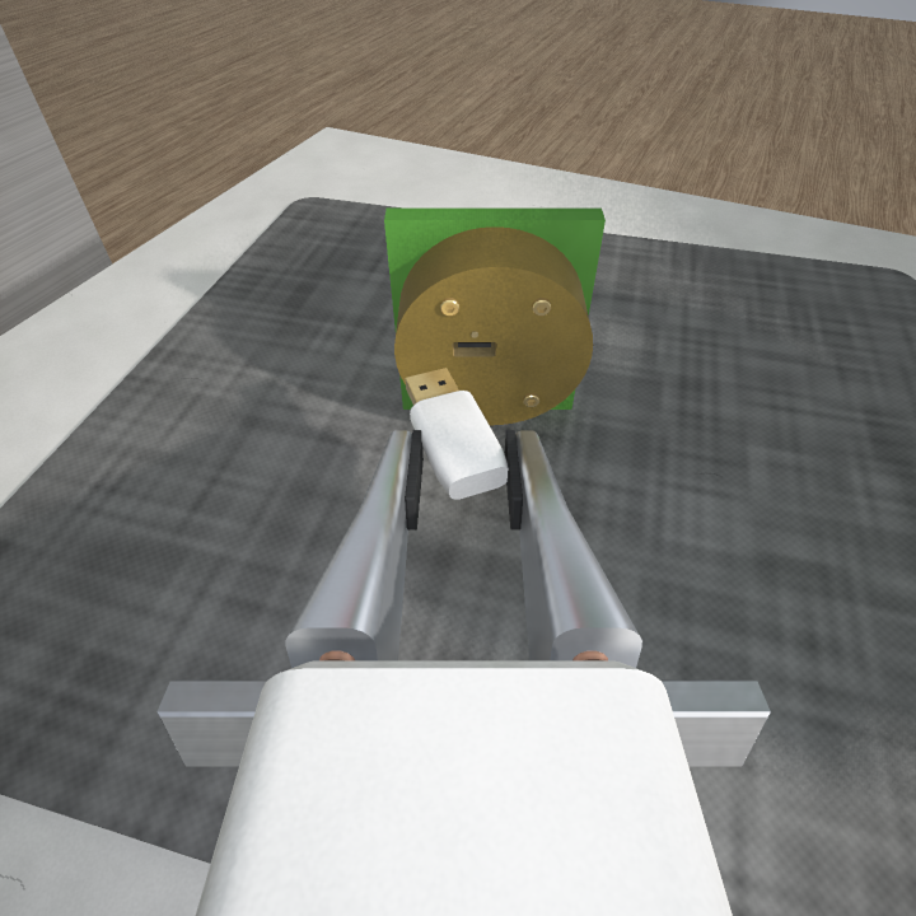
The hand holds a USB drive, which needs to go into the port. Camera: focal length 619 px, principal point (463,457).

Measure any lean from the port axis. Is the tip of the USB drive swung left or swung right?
It's swung left.
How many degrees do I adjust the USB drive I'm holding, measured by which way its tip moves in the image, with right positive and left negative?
20.8°
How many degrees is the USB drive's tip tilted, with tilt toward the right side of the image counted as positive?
-20.8°
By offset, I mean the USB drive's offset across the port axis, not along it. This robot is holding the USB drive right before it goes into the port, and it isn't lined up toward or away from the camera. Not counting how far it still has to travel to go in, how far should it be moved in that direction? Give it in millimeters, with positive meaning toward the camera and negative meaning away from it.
-0.9 mm
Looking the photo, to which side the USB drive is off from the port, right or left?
Left
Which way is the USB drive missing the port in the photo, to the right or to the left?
It's missing it to the left.
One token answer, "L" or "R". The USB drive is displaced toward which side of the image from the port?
L
